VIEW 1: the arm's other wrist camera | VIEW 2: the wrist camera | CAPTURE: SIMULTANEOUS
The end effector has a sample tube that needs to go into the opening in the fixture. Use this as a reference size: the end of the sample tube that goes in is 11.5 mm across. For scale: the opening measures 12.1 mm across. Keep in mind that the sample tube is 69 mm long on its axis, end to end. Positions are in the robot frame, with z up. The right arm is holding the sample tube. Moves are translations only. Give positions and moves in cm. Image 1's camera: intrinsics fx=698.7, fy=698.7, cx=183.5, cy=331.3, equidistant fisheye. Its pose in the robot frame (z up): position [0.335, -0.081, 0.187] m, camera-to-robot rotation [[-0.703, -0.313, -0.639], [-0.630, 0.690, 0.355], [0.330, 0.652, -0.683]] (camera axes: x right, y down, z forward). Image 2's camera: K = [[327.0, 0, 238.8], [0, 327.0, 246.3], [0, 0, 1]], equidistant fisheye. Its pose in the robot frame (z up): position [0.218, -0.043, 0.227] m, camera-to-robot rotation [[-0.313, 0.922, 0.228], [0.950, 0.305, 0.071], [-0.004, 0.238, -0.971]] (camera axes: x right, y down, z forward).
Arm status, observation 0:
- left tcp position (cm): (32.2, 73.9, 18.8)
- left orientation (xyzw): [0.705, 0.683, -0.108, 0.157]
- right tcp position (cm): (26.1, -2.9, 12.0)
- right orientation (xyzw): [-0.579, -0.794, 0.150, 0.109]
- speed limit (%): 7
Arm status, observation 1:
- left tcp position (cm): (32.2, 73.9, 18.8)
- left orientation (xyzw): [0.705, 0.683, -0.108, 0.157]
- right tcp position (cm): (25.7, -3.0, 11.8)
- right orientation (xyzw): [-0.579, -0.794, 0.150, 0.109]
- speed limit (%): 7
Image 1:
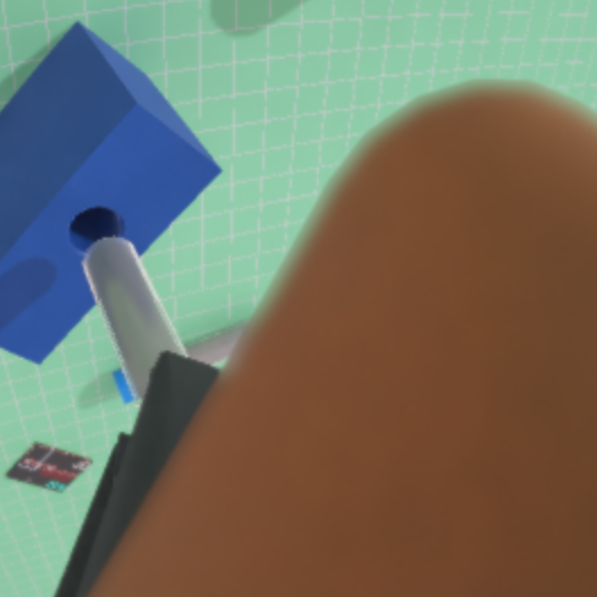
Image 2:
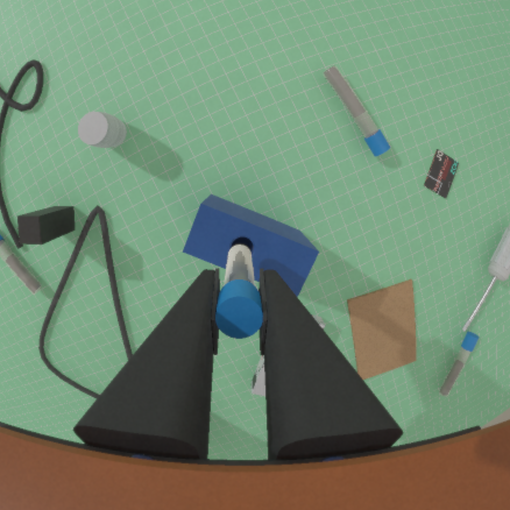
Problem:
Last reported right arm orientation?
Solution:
[-0.579, -0.794, 0.150, 0.109]

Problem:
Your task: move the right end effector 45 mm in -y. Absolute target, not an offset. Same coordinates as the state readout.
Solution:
(25.7, -7.5, 11.8)
